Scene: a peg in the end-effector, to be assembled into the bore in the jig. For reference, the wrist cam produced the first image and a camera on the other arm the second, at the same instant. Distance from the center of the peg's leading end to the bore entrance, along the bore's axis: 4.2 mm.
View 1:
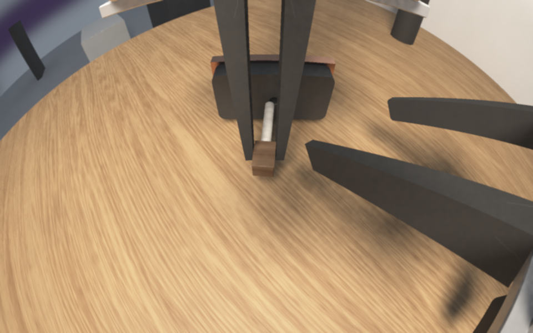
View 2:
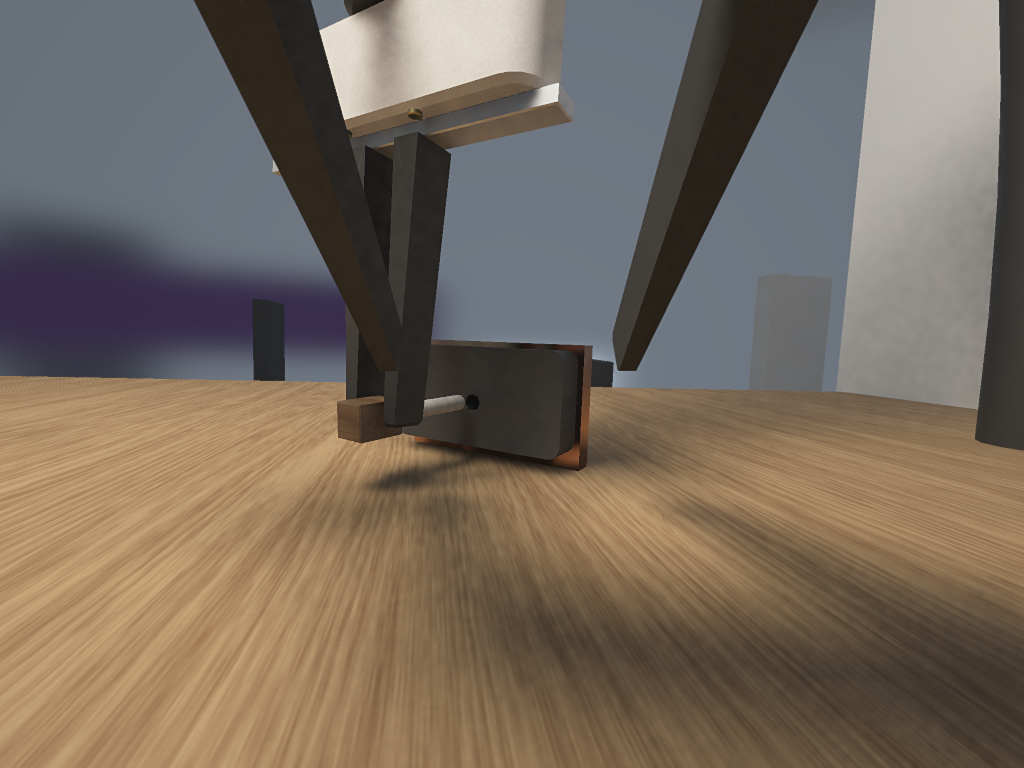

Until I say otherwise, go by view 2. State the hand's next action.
Tilt the peg's back end 5° to the near side, pivoting on its leading end. Move the peg 1 mm toward the bottom of the picture and 3 mm to the near side. Then guide it straight in.
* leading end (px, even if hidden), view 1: (269, 104)
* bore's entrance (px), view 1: (274, 101)
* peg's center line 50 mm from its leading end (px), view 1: (264, 159)
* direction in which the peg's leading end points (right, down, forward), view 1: [0.08, -0.87, 0.49]
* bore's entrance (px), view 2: (472, 402)
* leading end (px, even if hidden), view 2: (460, 402)
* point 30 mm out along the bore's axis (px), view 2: (428, 409)
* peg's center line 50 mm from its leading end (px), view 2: (368, 418)
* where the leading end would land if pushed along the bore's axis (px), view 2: (465, 401)
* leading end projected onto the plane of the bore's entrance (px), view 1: (269, 100)
